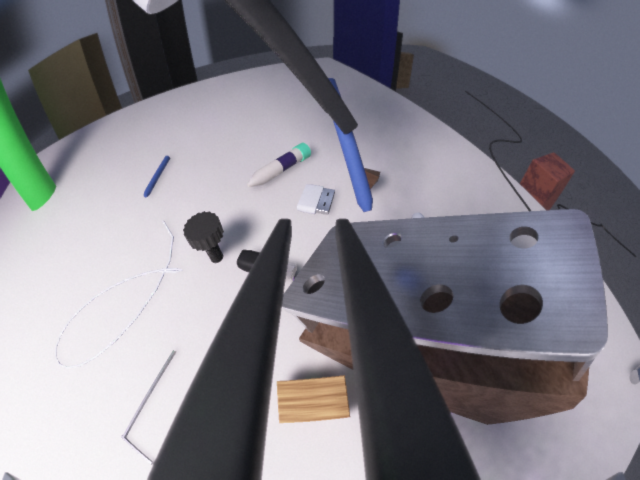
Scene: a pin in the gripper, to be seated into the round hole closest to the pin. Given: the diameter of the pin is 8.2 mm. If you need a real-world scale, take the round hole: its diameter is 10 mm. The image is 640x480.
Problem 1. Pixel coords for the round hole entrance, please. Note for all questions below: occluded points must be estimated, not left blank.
(391, 240)
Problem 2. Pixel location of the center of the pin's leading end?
(367, 211)
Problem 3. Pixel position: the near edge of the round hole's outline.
(394, 245)
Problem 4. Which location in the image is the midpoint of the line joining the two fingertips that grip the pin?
(341, 119)
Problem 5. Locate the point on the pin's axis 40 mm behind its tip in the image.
(346, 136)
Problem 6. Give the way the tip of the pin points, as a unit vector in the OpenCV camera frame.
[0.25, 0.97, -0.01]
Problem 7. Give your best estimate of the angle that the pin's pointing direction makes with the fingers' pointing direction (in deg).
54°
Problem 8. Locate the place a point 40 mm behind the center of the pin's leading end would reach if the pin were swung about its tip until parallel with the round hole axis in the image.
(330, 140)
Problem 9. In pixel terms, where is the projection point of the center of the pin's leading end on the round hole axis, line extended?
(376, 206)
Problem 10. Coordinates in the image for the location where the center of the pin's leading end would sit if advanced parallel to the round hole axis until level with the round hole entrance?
(384, 244)
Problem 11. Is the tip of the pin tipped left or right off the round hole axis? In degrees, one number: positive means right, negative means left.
-11
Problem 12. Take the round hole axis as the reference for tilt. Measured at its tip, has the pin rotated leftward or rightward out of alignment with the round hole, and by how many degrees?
Leftward, 11°
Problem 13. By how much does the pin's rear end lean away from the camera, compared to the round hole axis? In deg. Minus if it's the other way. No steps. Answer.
31
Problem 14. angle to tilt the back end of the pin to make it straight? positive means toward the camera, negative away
+31°
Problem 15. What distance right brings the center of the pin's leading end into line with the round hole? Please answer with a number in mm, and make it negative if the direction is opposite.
4.8
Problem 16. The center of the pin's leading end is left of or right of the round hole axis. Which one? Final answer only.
Left
